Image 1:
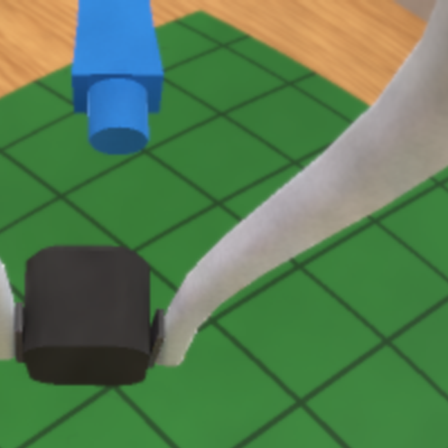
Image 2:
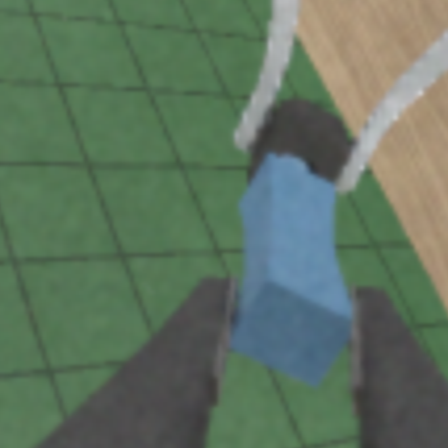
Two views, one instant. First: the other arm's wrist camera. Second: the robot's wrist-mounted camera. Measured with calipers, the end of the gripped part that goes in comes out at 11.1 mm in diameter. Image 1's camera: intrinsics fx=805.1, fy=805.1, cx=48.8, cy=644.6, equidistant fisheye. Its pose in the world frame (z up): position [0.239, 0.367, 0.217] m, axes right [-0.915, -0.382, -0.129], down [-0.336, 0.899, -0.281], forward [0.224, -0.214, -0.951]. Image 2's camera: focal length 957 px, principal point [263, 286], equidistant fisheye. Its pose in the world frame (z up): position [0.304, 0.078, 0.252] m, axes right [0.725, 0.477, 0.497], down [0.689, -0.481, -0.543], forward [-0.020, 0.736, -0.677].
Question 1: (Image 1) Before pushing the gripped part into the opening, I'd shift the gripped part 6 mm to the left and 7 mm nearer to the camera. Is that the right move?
No. That move goes the wrong way. Move the gripped part 6 mm to the left and 7 mm further from the camera. Then push it straight in.
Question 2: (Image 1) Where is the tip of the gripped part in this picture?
[118, 141]
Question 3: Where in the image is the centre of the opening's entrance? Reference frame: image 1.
[87, 275]
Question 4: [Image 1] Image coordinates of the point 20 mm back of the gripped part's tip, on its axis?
[115, 59]
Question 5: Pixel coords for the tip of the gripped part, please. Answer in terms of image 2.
[286, 178]
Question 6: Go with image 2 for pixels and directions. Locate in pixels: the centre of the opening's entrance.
[293, 177]
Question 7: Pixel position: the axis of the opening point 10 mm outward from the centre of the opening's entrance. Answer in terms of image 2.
[293, 191]
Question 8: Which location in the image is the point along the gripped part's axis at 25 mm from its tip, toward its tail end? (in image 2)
[288, 219]
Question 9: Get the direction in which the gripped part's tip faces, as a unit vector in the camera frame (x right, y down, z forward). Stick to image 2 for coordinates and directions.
[0.01, -0.44, 0.90]
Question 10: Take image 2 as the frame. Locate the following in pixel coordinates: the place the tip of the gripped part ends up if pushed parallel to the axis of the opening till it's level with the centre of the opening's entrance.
[288, 144]
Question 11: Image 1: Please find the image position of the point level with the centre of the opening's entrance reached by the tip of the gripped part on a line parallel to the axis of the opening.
[118, 261]
